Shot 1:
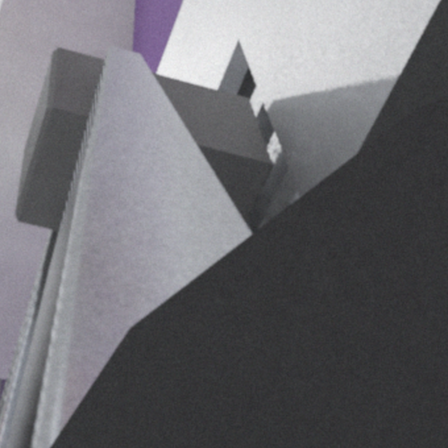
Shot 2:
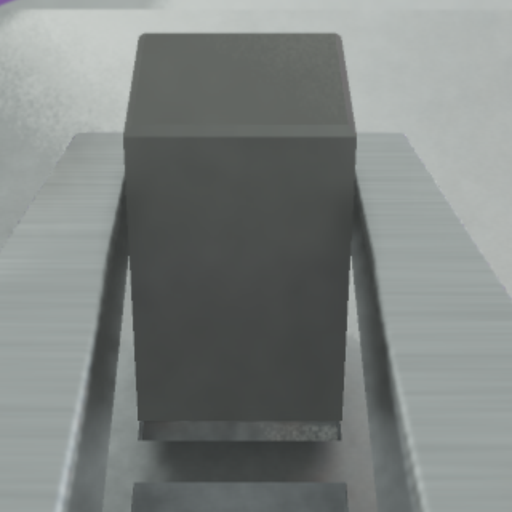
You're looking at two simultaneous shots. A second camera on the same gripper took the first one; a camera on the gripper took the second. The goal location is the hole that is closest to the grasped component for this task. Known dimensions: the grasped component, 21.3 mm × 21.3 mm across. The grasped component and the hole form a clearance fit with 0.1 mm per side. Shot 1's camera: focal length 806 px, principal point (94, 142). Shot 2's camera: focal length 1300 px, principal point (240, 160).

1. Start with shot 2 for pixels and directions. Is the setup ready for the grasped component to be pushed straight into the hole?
Yes. It's lined up and straight, so guide it straight in.
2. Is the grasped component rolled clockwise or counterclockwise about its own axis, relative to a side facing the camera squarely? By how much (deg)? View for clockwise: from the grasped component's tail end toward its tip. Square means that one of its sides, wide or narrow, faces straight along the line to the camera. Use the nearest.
0°
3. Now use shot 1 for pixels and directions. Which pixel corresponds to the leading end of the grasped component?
(239, 182)
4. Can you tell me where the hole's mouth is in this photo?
(249, 185)
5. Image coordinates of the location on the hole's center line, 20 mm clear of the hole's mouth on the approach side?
(137, 156)
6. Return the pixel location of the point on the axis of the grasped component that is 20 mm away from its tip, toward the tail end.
(126, 153)
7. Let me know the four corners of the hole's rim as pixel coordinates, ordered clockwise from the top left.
(262, 101), (288, 168), (236, 274), (218, 199)
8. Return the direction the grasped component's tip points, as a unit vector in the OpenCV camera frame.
[0.96, 0.24, 0.14]
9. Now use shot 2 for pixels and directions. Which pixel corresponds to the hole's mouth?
(239, 374)
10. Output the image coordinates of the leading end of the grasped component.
(239, 360)
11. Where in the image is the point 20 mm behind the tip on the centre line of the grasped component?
(239, 211)
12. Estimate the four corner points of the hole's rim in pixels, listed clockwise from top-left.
(149, 315), (329, 315), (342, 441), (137, 441)
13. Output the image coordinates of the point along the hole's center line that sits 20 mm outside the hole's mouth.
(239, 226)
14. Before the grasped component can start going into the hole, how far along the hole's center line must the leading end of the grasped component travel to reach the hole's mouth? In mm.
1.9 mm
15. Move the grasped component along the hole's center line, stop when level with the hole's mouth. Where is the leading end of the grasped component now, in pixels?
(239, 373)
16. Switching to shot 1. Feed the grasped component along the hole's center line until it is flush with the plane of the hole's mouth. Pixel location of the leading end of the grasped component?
(249, 184)
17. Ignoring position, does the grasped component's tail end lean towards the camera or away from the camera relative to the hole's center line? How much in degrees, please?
0°
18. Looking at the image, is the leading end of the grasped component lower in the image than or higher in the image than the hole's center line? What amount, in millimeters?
0.1 mm higher
